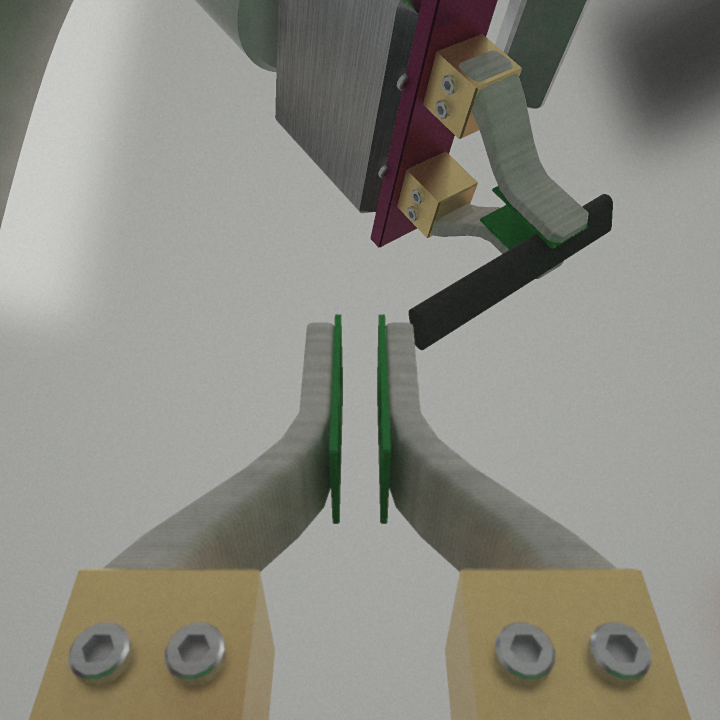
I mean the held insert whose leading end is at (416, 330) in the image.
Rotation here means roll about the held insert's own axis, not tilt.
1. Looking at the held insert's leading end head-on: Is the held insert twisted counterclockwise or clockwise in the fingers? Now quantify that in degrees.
Counterclockwise, 28°
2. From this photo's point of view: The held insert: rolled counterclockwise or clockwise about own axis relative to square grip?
Counterclockwise
